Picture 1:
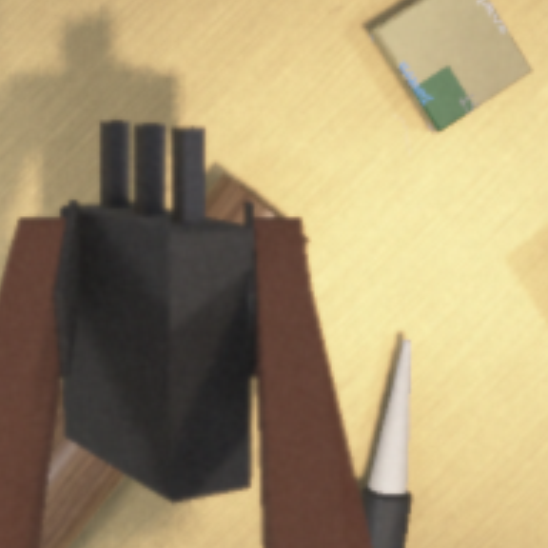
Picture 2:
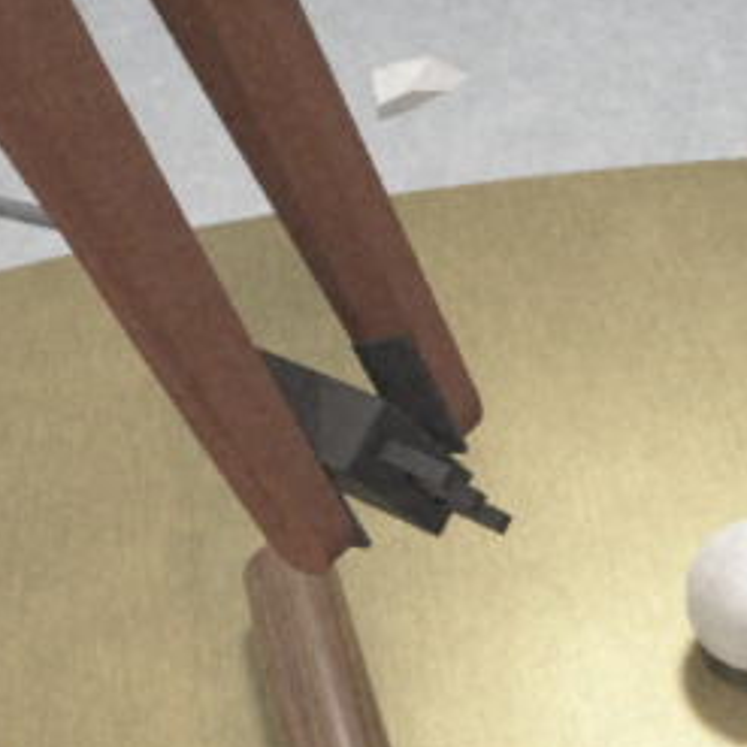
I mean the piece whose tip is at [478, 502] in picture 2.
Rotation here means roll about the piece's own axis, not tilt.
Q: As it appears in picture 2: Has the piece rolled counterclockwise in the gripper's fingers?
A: Yes

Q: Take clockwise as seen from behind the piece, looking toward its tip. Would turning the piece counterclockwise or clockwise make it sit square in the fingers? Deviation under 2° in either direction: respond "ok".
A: Counterclockwise
